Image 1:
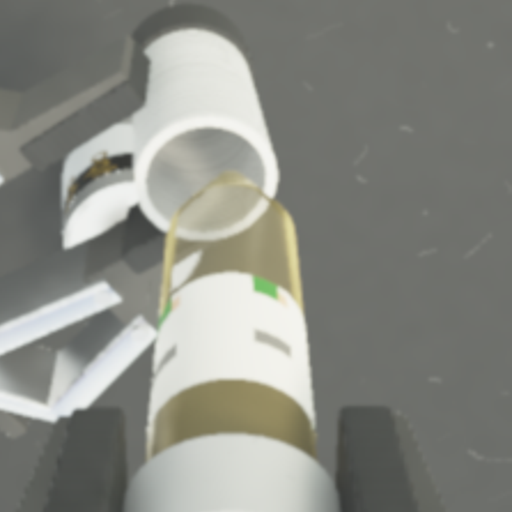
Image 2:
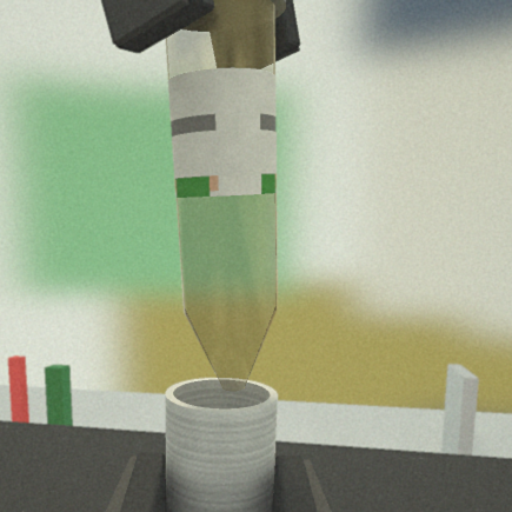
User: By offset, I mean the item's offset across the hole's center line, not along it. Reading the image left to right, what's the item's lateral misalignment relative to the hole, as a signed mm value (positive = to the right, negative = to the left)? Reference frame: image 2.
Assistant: +3.2 mm
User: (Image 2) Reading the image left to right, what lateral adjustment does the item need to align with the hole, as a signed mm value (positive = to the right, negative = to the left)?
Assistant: -3.2 mm
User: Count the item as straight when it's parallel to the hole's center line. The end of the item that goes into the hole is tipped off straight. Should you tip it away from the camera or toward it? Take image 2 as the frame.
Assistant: toward
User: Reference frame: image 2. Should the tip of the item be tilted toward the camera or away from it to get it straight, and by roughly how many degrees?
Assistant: Toward the camera, 5°
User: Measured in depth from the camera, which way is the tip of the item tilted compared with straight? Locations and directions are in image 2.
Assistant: Away from the camera
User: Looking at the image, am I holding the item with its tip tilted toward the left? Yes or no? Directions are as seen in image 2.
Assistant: No
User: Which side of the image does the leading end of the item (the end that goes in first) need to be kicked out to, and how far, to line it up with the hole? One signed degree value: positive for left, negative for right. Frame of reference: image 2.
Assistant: 3°
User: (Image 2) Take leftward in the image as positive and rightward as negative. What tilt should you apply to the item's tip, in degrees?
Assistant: 3°
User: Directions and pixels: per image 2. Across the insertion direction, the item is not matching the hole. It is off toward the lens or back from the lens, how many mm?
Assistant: Back from the lens, 4.0 mm.
